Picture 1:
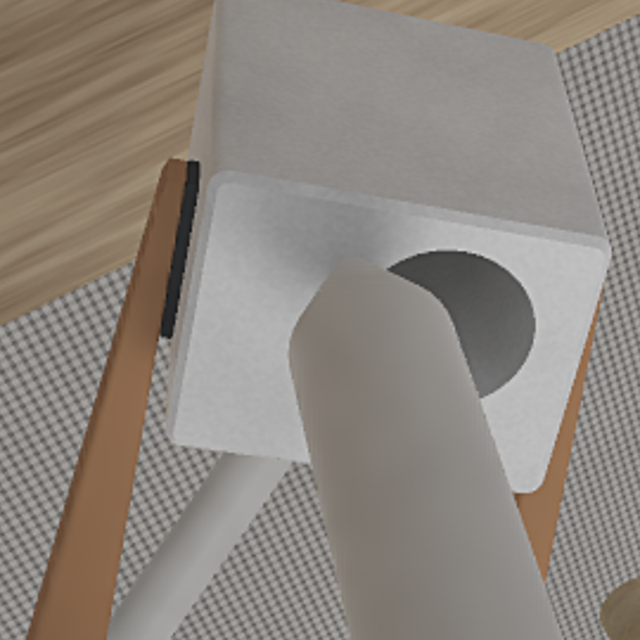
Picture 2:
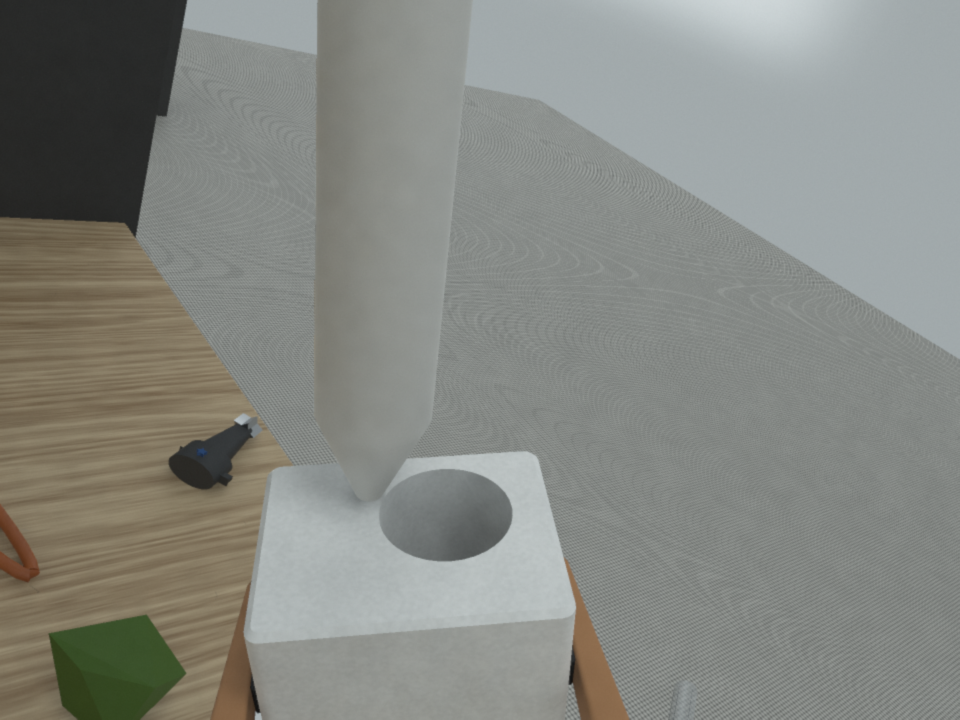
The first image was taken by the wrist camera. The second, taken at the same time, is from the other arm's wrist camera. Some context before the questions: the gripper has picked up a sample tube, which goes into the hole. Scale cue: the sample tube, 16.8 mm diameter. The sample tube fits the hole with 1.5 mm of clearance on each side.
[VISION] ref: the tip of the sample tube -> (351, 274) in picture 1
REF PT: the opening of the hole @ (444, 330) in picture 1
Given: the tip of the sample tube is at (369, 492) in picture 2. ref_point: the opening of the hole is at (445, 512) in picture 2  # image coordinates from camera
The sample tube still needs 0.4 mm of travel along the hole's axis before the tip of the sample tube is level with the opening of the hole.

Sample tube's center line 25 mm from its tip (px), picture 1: (388, 404)
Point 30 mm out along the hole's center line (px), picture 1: (468, 490)
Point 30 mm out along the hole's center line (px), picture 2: (442, 338)
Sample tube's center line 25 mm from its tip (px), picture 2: (376, 351)
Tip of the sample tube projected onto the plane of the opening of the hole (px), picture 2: (369, 494)
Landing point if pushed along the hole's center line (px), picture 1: (351, 272)

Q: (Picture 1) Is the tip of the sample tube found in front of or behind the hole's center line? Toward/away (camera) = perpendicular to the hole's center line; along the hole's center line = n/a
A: In front

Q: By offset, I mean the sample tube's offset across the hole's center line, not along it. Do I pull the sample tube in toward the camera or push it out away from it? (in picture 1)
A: Push it out away from the camera, 8.2 mm.

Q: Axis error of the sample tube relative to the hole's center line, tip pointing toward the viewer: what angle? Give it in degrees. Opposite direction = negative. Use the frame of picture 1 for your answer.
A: +1

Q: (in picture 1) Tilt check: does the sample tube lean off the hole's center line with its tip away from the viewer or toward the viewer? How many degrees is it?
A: Toward, 1 degree

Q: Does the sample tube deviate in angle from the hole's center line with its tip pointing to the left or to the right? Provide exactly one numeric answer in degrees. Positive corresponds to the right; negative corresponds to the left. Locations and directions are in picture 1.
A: -6

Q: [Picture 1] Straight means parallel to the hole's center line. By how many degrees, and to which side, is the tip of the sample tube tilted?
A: 6° to the left

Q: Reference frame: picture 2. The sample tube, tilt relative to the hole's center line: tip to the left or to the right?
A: Left
